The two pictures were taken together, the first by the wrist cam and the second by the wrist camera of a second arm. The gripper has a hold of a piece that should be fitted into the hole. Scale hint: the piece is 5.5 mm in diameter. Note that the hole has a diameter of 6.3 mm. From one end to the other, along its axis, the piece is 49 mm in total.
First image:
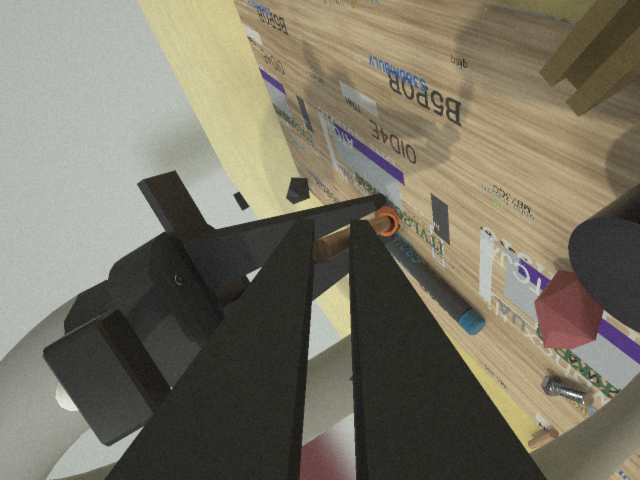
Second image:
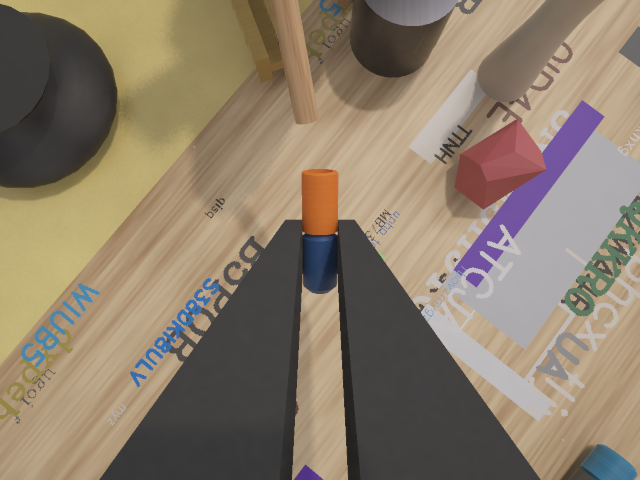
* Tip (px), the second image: (307, 120)
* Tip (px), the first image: (382, 223)
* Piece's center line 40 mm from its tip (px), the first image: (334, 244)
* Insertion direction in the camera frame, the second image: [0.00, 0.96, 0.29]
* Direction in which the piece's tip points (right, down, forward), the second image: [0.17, 0.84, 0.51]
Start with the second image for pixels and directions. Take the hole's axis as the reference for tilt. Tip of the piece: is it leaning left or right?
Right.
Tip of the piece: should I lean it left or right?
Left.
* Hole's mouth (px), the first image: (386, 224)
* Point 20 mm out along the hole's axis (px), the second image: (319, 81)
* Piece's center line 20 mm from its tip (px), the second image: (288, 24)
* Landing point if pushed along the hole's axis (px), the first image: (382, 217)
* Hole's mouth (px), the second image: (319, 171)
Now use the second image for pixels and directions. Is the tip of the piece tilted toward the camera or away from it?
away
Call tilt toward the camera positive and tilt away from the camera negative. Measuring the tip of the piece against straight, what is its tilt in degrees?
-14°
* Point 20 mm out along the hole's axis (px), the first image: (387, 235)
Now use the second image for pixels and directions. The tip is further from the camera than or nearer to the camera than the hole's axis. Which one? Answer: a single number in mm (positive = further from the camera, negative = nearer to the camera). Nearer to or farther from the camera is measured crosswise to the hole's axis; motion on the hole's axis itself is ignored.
-0.1
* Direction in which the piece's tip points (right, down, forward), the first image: [0.42, -0.17, 0.89]
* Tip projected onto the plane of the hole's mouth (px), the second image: (307, 171)
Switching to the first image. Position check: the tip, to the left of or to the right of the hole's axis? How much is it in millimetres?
Left, 1.6 mm
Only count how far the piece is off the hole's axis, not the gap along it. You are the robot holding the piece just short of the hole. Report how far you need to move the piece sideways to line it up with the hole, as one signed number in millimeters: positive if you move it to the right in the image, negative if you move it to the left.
+1.6 mm
